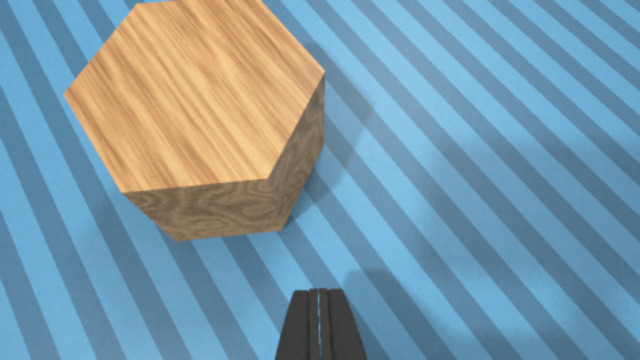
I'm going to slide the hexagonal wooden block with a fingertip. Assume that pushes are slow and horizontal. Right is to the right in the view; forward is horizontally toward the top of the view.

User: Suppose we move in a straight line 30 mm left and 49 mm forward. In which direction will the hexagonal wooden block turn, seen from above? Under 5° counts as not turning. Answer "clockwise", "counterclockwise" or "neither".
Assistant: neither

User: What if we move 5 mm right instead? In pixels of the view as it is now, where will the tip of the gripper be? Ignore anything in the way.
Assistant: (338, 312)

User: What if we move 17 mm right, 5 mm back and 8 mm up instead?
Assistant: (394, 332)
